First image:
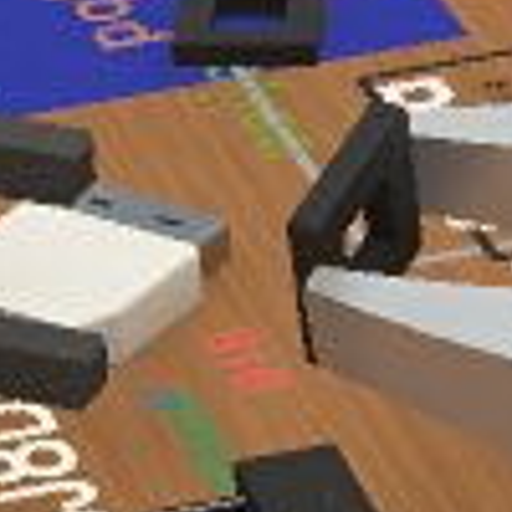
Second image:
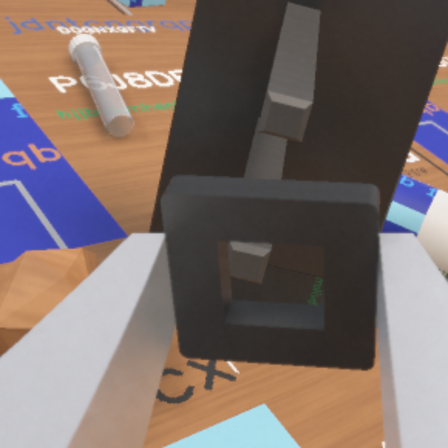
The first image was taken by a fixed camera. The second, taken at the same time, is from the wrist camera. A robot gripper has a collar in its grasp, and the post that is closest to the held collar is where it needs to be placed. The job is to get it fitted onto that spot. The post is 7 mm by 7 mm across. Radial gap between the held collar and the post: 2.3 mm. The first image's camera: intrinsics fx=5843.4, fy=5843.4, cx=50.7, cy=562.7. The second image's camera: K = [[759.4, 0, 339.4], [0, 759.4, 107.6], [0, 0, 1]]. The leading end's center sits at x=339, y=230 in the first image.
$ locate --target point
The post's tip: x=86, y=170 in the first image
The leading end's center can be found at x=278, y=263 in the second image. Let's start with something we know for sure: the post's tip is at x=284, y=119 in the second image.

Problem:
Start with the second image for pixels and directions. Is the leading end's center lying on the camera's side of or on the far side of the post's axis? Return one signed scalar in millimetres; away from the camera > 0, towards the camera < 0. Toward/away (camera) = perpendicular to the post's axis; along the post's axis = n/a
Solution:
3.8
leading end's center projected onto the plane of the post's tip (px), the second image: x=293, y=143
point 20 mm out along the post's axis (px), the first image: x=243, y=197
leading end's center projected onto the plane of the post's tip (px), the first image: x=96, y=189
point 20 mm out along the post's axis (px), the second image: x=273, y=185
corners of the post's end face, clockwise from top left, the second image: x=271, y=100, x=304, y=109, x=296, y=138, x=264, y=130

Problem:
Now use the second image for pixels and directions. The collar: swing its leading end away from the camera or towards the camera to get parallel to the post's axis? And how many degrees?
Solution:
away, 3°

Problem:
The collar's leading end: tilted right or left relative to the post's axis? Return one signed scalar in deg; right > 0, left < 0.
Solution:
5

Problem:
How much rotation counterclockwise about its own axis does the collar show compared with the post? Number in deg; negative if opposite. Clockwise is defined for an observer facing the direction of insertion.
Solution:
15

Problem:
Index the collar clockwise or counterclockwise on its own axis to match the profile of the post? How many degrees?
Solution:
clockwise, 15°
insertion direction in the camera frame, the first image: [-0.90, -0.18, 0.39]
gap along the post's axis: 31.0 mm
